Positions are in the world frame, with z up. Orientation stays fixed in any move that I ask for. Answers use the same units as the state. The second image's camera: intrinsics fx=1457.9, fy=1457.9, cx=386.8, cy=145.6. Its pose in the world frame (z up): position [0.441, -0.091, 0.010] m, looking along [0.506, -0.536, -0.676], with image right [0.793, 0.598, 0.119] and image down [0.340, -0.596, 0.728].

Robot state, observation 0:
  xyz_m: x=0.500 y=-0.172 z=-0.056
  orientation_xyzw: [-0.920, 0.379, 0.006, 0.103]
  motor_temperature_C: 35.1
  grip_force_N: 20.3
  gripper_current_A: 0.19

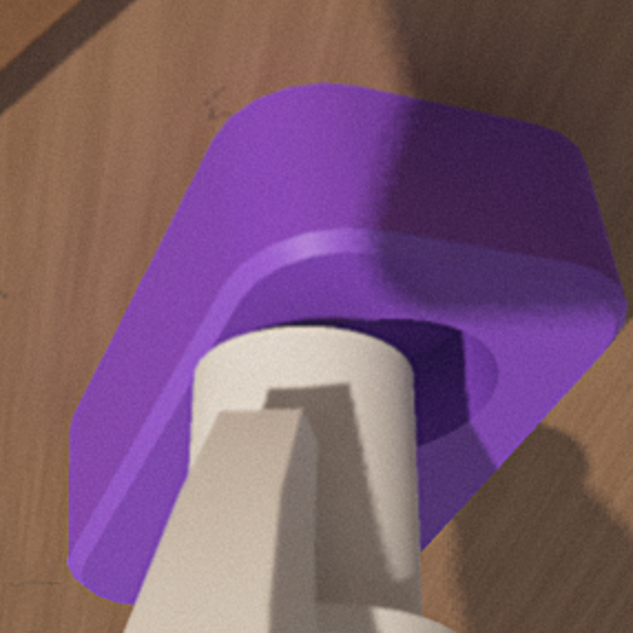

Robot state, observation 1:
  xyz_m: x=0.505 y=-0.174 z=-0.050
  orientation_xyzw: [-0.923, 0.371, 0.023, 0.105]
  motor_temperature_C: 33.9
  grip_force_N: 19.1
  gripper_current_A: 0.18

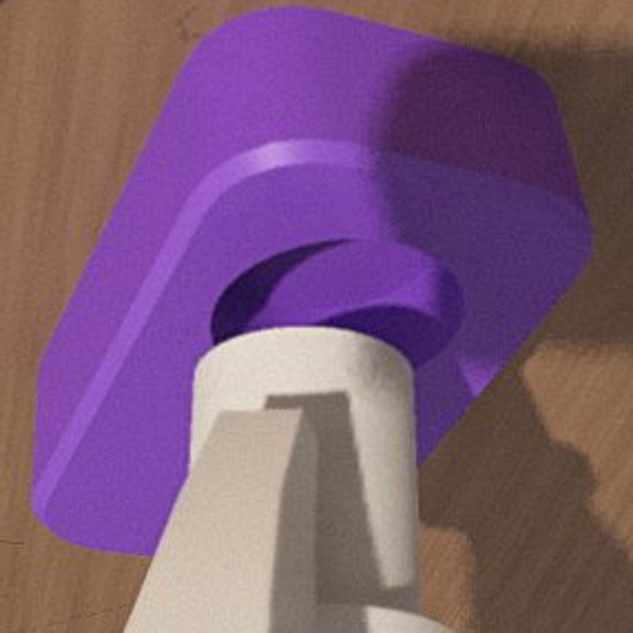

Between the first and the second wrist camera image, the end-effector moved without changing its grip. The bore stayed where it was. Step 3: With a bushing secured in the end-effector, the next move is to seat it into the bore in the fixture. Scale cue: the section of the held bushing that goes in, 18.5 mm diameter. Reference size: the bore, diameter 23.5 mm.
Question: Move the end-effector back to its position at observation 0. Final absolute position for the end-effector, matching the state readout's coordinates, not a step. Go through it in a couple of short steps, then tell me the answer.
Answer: Now at x=0.505 y=-0.174 z=-0.050
Move by x=-0.005 y=0.002 z=-0.006
x: 0.505 - 0.005 = 0.500
y: -0.174 + 0.002 = -0.172
z: -0.050 - 0.006 = -0.056
Answer: x=0.500 y=-0.172 z=-0.056

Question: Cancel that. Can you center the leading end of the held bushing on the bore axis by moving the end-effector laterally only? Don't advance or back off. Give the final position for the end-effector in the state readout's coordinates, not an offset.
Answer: x=0.511 y=-0.175 z=-0.050

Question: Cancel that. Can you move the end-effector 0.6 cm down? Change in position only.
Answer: x=0.000 y=0.000 z=-0.006
